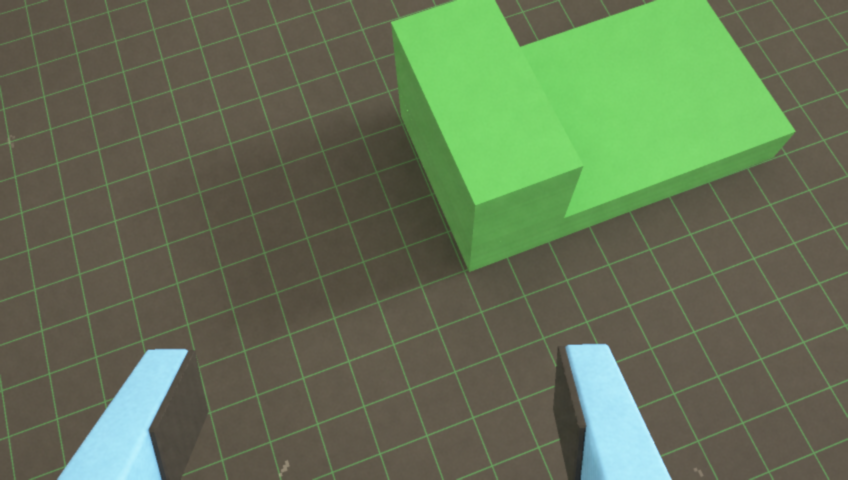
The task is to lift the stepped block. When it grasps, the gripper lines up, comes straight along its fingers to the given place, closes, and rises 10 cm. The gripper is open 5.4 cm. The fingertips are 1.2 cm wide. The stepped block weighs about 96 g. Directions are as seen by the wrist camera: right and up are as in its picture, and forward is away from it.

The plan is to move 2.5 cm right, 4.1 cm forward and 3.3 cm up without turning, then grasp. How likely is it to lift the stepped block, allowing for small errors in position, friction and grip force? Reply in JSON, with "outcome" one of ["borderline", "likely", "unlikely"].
{"outcome": "unlikely"}

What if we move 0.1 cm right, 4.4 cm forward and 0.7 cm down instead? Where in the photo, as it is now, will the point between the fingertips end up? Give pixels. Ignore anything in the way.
(395, 370)
